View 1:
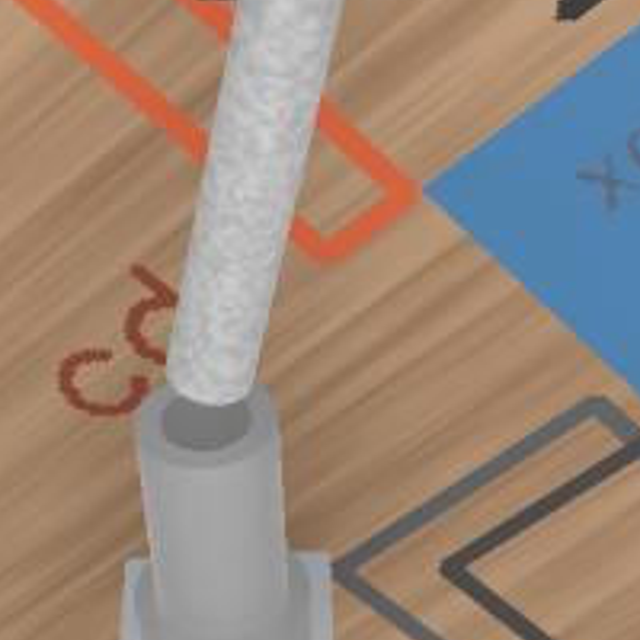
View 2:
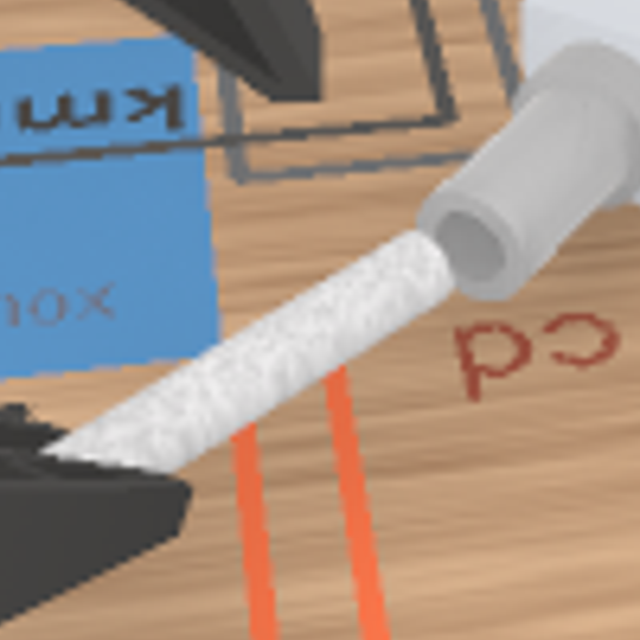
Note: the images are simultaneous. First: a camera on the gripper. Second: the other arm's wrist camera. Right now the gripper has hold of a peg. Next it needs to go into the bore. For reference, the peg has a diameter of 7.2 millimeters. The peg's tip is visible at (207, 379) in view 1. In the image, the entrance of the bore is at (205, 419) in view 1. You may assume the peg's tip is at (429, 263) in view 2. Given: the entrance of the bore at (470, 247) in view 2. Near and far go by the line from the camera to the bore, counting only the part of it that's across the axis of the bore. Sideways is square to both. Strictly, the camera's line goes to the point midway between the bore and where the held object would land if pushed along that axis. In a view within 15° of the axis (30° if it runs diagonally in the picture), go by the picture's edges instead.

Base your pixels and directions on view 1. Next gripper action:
Tilt the peg's back end 14° to the left, pivoting on its tip. Move the peg 2 mm further from the camera. Then push it straight in.
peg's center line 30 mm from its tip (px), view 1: (277, 57)
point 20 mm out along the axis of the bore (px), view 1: (187, 224)
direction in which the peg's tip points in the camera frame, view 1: [-0.20, 0.76, 0.62]
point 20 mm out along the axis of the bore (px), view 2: (350, 365)
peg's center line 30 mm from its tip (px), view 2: (171, 423)
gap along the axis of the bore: 6 mm
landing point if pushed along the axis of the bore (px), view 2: (463, 229)
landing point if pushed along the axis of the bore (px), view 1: (212, 434)
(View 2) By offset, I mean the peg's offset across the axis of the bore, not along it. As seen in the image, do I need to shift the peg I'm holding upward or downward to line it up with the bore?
downward
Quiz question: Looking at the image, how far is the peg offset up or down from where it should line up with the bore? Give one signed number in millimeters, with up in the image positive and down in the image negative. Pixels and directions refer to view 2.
+2 mm
